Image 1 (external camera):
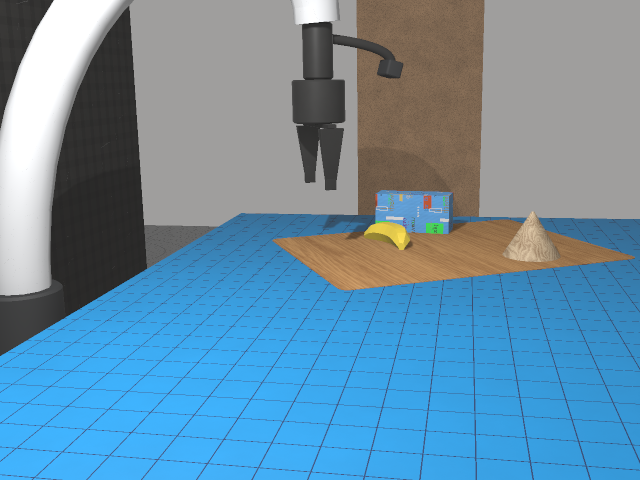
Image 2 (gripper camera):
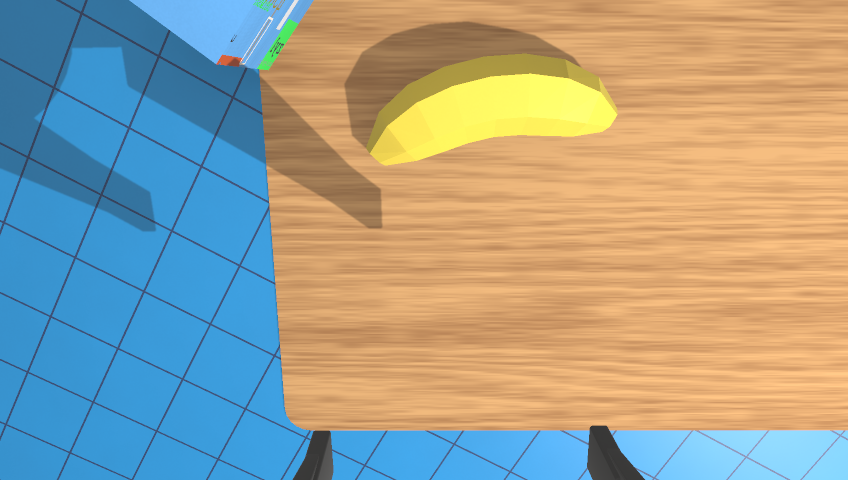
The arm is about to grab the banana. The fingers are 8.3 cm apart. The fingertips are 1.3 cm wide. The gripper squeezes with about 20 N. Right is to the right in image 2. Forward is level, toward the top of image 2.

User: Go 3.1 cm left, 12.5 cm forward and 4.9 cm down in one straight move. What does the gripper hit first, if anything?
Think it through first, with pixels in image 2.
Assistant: Path of the gripper's tip: (460, 448) to (367, 52)
Height above the table: 9.1 cm to 4.1 cm
After 12.6 cm, a finger hits the box at (219, 58).
Answer: The box
